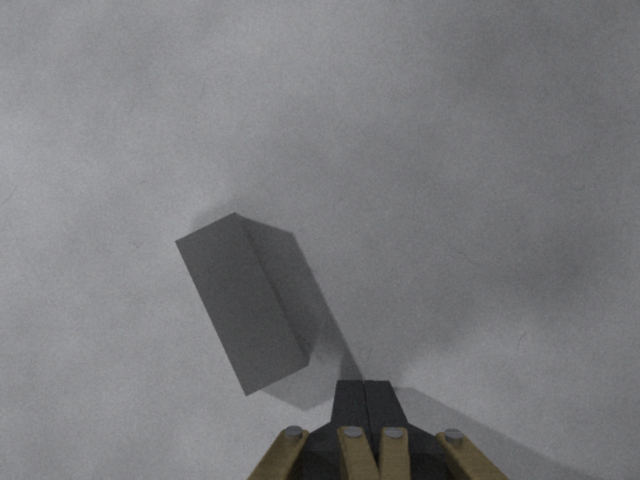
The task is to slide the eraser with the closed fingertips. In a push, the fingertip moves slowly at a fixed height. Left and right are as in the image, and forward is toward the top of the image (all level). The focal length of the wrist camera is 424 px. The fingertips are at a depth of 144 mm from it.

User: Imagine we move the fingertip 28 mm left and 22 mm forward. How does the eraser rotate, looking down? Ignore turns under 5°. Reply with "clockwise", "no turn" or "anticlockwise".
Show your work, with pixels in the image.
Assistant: The push goes from (363, 397) to (280, 333).
In the image, it goes mostly left.
The center of mass is at (244, 301).
The push's line passes through the center of mass.
Pushing left, through the center of mass, slides it with almost no turn.
Answer: no turn

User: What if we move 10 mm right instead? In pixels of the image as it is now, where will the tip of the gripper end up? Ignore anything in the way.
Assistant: (392, 398)
